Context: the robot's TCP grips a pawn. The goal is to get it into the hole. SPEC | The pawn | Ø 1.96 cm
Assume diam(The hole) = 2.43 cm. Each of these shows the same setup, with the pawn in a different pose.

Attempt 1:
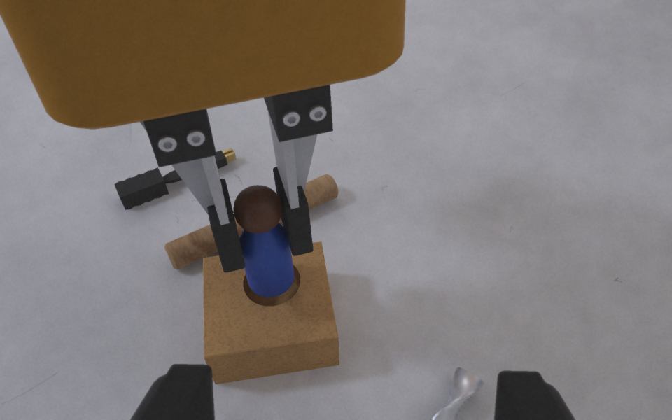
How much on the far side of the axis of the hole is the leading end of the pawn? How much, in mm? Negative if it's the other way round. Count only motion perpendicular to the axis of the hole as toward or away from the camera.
0
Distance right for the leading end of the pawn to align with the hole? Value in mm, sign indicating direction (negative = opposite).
0
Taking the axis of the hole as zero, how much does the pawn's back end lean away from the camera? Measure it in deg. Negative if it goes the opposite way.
0
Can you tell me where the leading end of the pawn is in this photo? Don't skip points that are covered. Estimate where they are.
(271, 277)
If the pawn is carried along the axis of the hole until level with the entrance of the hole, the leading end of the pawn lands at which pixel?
(271, 281)

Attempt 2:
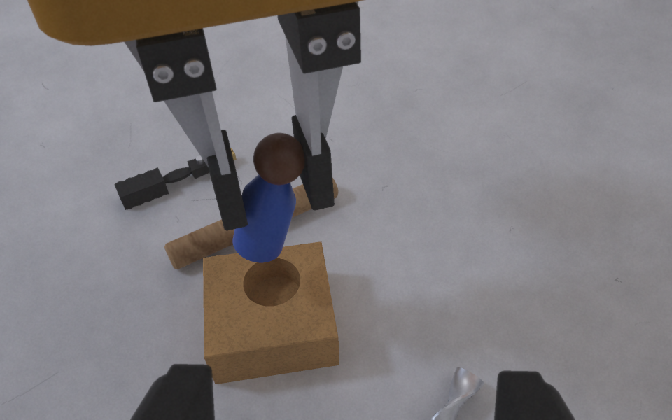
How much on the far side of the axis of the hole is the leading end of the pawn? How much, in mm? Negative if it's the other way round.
+2
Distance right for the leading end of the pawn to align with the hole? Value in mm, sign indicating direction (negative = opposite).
+3
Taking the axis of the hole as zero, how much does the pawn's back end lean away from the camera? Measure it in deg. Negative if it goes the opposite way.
+1
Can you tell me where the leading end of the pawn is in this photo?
(257, 243)
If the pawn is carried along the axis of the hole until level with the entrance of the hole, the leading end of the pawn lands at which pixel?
(265, 279)

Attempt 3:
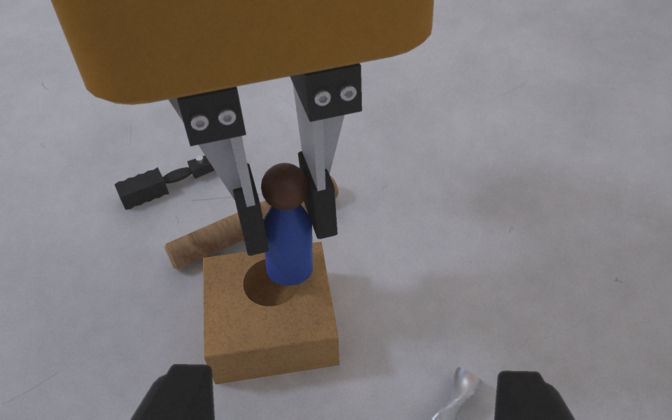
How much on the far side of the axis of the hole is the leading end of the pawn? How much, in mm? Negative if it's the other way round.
+2
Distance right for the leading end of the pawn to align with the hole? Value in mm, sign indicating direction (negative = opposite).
-8
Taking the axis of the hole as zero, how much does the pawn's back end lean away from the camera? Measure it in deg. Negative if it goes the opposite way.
+8
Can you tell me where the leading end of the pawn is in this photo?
(289, 268)
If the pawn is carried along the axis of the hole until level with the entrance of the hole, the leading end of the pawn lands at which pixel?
(290, 274)

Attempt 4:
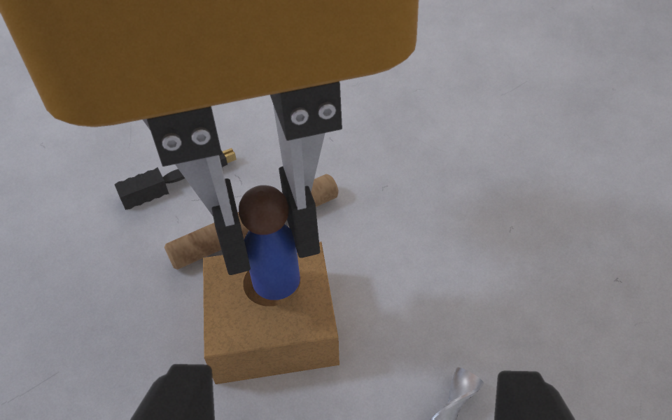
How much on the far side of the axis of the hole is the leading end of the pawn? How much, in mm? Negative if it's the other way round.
-4
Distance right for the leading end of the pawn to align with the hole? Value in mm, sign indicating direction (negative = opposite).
-2
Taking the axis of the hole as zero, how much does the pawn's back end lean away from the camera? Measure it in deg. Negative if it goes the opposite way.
0
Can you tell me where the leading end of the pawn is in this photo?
(276, 280)
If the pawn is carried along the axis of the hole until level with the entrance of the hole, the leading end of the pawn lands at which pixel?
(277, 289)

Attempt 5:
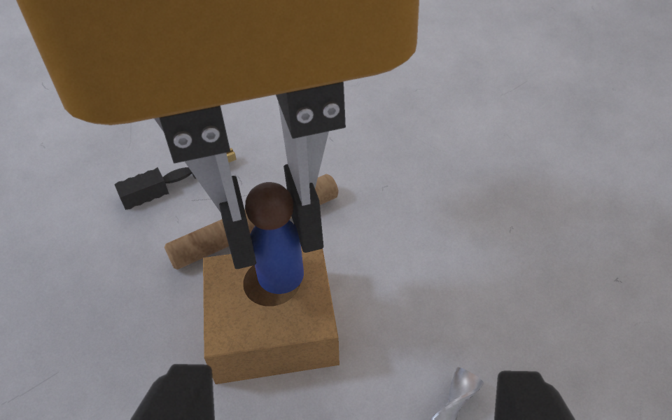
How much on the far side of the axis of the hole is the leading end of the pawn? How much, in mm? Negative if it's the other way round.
+1
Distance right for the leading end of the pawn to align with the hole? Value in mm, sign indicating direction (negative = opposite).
-4
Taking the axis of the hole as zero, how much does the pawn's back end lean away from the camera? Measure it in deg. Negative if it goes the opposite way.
0
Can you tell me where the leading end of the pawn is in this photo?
(280, 274)
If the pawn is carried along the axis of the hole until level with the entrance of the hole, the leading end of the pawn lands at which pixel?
(281, 277)

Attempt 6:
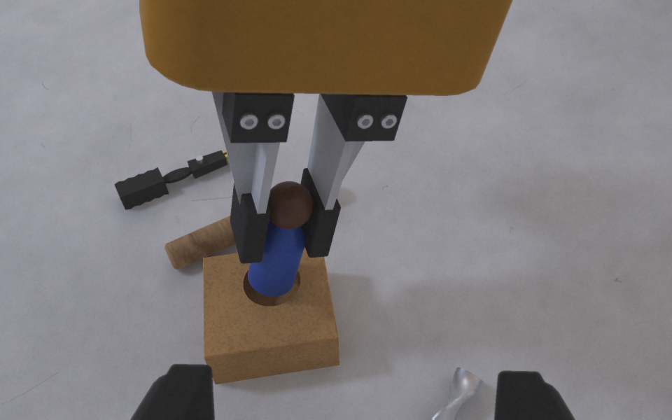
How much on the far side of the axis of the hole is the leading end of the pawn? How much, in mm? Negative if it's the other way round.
0
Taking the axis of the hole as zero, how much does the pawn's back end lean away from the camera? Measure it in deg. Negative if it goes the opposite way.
0
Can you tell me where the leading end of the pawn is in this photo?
(271, 277)
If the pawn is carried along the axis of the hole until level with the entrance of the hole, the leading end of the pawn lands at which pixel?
(271, 282)
